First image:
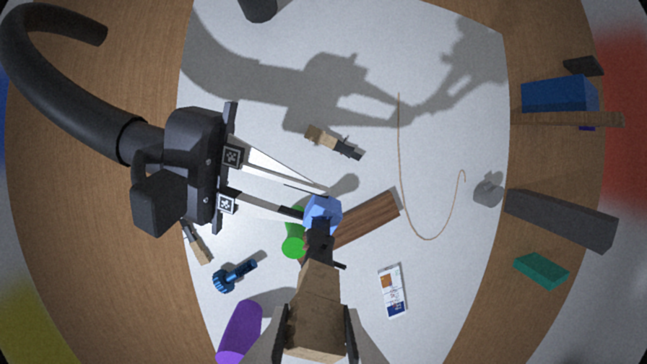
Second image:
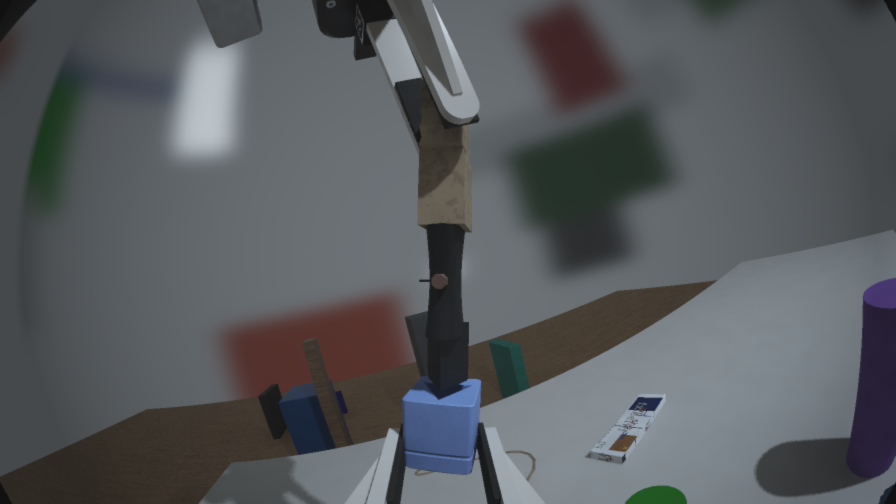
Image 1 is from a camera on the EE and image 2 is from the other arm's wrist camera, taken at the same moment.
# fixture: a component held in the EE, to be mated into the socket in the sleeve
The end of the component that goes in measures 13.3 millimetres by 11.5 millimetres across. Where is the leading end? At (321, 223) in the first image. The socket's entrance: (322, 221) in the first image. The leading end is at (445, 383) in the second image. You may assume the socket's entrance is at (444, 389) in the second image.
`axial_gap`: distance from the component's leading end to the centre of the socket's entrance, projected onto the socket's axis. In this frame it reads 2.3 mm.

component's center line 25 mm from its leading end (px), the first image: (320, 245)
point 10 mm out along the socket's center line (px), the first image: (321, 229)
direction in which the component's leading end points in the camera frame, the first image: [0.02, -0.40, 0.92]
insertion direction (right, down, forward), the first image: [0.02, -0.40, 0.92]
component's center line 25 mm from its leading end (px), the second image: (446, 305)
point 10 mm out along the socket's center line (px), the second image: (445, 359)
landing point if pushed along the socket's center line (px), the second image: (445, 389)
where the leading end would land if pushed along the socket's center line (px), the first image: (321, 221)
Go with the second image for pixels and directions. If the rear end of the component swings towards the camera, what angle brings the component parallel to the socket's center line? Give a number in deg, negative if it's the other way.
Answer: 0
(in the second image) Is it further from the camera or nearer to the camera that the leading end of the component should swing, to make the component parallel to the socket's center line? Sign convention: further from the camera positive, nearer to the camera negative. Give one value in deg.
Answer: 0
